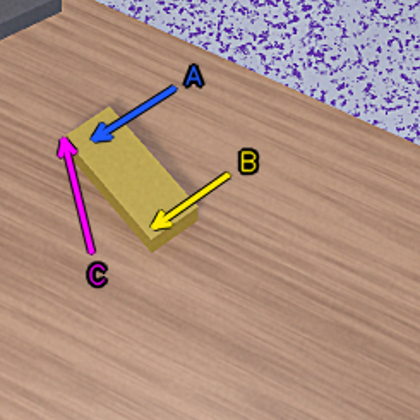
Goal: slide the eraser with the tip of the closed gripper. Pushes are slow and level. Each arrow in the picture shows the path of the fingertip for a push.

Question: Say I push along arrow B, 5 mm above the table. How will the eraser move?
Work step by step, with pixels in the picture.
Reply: The push goes from (227, 175) to (154, 226).
In the picture, it goes mostly left.
The center of mass is at (130, 178).
The push's line passes below the center of mass.
Pushing left, below the center of mass, turns it clockwise.
Answer: It slides, and turns clockwise by about 35° (seen from above).
